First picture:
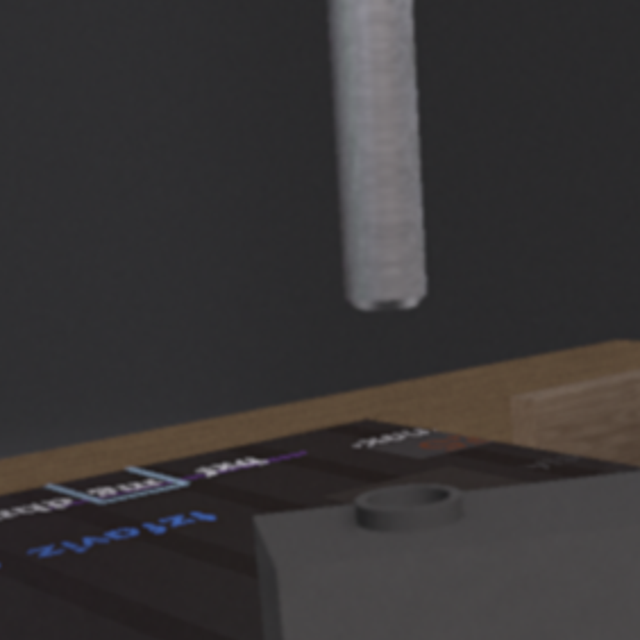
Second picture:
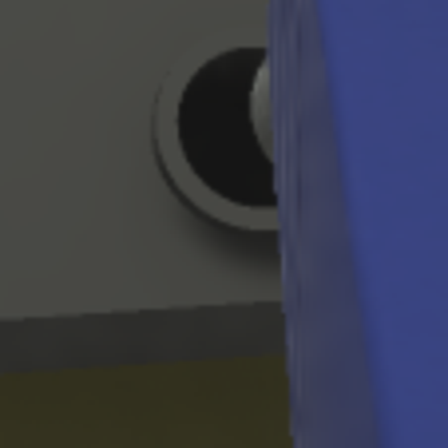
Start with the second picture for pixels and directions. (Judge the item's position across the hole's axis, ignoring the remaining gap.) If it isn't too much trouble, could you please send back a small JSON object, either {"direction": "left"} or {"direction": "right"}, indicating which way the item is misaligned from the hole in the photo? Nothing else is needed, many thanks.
{"direction": "right"}
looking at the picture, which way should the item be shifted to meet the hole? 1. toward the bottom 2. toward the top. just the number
2
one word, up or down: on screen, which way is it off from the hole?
down
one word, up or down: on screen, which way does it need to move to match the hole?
up
